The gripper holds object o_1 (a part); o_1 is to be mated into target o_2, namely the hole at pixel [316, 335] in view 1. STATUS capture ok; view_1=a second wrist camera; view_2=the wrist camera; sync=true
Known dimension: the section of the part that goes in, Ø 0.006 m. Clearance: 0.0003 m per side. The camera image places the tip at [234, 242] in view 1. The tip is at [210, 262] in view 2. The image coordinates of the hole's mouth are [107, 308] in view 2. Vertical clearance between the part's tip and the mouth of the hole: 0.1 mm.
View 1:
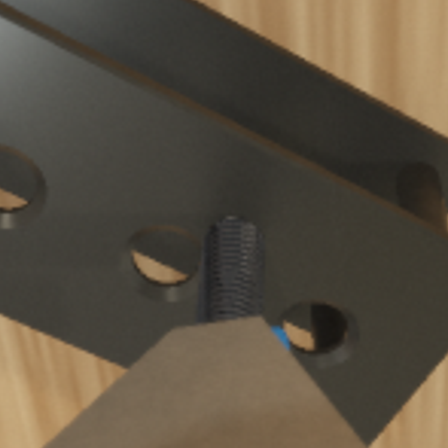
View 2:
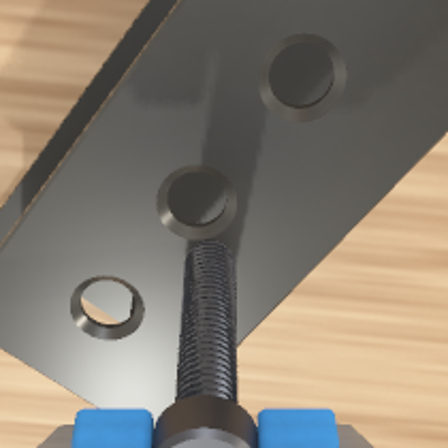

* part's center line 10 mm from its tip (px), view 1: [230, 302]
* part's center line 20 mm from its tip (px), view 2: [207, 361]
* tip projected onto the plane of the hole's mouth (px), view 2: [210, 261]
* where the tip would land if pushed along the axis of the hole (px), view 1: [234, 241]
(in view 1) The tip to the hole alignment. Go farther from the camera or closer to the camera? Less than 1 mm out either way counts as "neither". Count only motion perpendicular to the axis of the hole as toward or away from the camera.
farther
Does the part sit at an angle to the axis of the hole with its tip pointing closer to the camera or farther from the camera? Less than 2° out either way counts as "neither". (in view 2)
neither
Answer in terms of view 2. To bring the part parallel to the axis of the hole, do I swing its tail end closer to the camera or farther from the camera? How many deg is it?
0°
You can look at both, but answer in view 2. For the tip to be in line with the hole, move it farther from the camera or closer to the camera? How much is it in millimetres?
7.9 mm farther
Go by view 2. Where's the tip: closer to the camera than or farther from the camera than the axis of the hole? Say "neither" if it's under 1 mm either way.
closer
